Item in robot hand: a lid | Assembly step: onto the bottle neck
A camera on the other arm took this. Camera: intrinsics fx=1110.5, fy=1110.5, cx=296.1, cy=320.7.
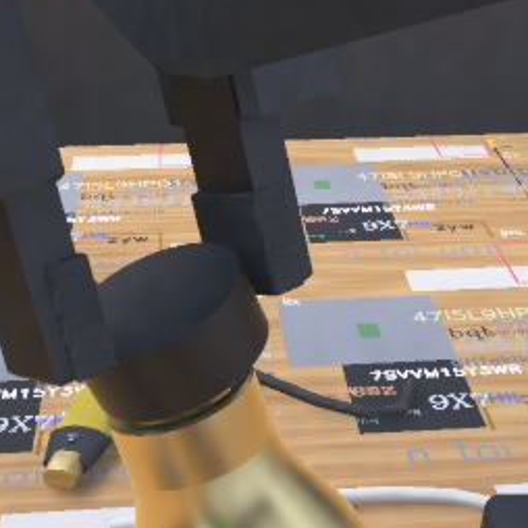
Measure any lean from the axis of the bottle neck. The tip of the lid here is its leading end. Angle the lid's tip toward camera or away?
toward
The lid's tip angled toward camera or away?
away
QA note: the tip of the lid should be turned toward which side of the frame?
Left
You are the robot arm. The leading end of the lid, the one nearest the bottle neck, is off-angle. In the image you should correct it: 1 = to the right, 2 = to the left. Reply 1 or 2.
2
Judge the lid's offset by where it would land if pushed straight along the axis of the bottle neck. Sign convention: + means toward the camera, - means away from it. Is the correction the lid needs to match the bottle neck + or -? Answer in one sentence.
The correction is -.
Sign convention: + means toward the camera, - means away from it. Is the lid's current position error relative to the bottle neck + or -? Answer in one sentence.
The error is +.
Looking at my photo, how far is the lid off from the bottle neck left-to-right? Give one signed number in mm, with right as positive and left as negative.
+2.6 mm
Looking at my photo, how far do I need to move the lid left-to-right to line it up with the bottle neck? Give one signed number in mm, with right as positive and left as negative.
-2.6 mm
